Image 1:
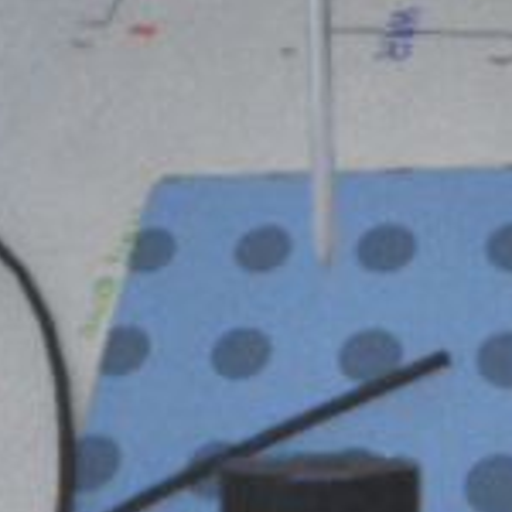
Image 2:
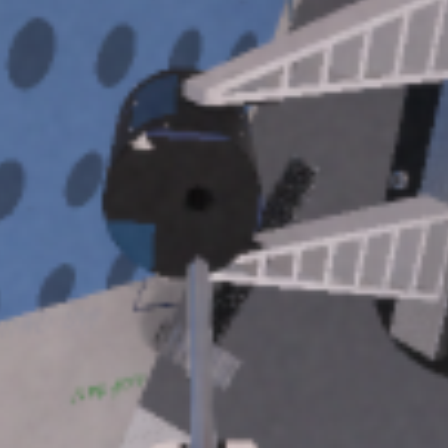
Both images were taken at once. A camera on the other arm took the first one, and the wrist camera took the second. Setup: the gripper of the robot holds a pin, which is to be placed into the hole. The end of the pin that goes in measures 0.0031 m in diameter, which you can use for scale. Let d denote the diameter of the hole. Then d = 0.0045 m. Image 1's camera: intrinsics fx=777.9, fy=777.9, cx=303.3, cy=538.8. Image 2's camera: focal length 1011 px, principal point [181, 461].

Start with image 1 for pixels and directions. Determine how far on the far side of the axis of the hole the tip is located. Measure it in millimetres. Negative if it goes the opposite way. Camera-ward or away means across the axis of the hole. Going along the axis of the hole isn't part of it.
0.1
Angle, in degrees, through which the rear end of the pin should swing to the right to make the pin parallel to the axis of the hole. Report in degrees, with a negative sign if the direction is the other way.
1
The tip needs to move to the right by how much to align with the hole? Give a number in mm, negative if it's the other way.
0.0
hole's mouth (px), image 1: [327, 464]
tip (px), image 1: [324, 276]
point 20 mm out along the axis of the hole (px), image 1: [325, 316]
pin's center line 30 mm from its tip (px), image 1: [318, 26]
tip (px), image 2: [198, 256]
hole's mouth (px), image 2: [198, 200]
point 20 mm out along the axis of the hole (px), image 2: [199, 243]
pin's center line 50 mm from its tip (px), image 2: [202, 427]
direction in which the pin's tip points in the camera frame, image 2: [0.00, -0.58, 0.81]
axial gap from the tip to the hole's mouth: 25.3 mm
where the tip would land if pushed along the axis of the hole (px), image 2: [197, 201]
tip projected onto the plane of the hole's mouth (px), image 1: [327, 464]
